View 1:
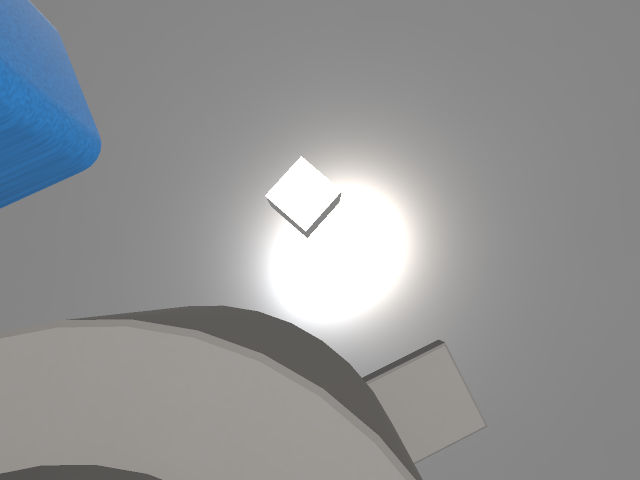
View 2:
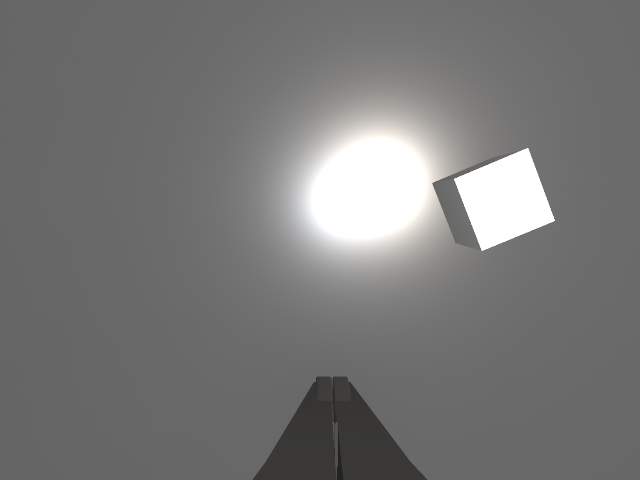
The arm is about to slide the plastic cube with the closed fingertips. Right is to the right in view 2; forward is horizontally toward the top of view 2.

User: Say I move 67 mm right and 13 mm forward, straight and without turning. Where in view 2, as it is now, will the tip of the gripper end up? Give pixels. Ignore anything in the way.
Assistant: (520, 364)

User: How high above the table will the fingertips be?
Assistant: 8 mm

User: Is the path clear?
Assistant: Yes
